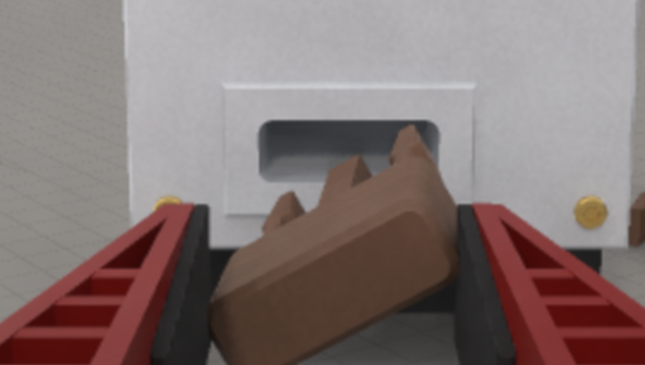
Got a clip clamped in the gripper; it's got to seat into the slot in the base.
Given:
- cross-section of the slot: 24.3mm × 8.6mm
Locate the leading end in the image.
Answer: [358, 183]
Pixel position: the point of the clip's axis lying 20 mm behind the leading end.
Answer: [347, 225]
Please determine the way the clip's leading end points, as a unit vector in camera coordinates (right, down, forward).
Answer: [0.08, -0.20, 0.98]
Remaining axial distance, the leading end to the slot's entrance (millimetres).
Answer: Hard to tell when looking along the axis: probably 0 to 17 mm. A look from the side would help.
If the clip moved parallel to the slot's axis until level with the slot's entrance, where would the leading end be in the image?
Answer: [357, 171]
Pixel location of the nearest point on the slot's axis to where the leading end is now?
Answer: [349, 163]
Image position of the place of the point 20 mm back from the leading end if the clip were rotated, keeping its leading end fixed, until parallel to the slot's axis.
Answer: [360, 229]
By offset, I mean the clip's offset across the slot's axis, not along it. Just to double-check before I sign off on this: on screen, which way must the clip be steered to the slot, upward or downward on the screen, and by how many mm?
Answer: Upward, 2.7 mm
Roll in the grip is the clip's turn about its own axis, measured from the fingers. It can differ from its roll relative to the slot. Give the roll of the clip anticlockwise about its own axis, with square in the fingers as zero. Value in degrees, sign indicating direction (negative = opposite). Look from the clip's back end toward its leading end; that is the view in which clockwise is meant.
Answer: 30
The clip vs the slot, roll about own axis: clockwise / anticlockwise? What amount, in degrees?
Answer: 30 degrees anticlockwise
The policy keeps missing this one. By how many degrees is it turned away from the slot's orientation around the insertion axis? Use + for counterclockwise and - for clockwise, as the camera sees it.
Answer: 30°
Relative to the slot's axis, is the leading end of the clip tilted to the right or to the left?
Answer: right
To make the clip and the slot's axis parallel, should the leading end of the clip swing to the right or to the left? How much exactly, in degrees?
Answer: 4 degrees left
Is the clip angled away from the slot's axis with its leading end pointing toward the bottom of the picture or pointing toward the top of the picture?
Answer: down
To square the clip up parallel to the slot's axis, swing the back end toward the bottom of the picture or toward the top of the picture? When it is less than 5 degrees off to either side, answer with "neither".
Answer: neither
